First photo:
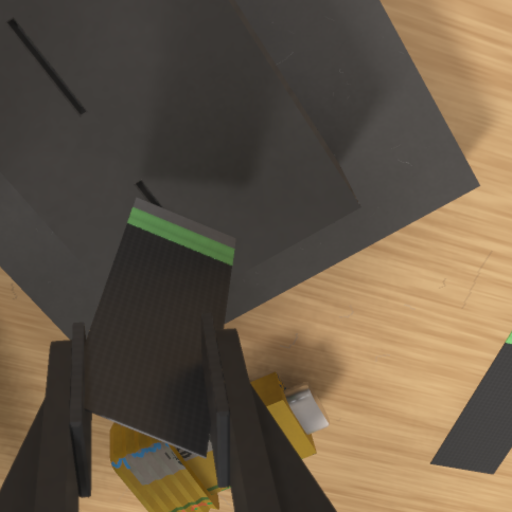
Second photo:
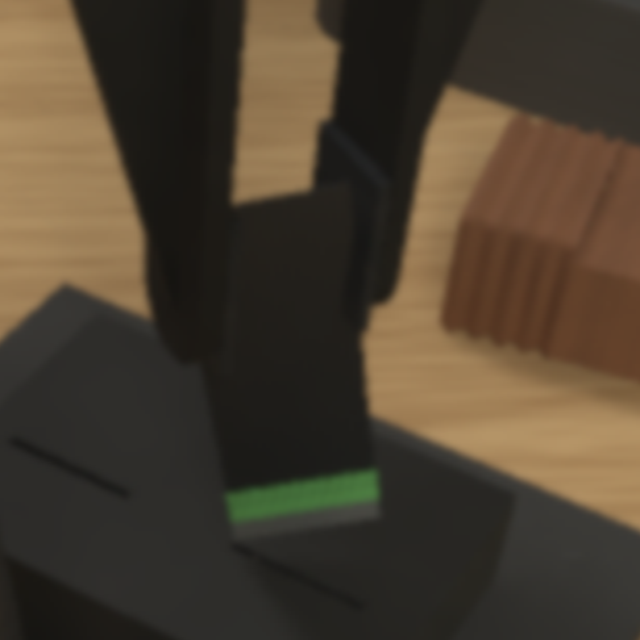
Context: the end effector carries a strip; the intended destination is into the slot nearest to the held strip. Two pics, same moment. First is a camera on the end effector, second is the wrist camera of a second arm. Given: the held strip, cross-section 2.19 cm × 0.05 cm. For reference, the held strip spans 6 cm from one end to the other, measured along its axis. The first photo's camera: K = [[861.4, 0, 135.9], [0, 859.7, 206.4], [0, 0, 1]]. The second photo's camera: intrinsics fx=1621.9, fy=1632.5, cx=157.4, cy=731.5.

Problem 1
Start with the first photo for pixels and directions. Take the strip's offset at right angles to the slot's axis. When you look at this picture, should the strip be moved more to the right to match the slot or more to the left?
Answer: left

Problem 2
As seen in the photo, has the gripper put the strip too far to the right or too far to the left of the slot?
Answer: It has put it too far to the right.

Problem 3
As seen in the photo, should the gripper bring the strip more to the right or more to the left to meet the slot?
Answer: It should bring it more to the left.

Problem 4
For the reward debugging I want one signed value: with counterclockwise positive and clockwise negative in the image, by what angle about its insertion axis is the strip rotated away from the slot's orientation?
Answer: 35.4°

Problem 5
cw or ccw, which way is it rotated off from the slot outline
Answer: ccw

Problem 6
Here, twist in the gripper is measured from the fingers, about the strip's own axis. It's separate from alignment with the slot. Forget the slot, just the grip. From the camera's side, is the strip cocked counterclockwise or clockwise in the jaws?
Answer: clockwise

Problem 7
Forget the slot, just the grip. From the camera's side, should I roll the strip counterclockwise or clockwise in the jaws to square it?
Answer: counterclockwise

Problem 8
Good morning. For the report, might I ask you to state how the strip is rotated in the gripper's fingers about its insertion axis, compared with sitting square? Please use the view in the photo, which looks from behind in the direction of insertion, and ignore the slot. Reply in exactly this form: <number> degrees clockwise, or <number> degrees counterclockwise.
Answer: 24.0 degrees clockwise

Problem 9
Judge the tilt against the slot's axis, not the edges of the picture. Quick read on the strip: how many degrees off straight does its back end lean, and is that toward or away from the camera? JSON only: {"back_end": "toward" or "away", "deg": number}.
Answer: {"back_end": "toward", "deg": 3.0}

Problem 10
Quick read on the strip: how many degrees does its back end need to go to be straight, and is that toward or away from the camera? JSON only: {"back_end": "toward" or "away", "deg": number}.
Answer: {"back_end": "away", "deg": 3.0}

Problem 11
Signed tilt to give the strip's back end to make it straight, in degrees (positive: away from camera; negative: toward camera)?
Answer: +3.0°

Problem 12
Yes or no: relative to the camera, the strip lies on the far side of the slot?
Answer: No

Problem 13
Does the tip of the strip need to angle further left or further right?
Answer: Further left
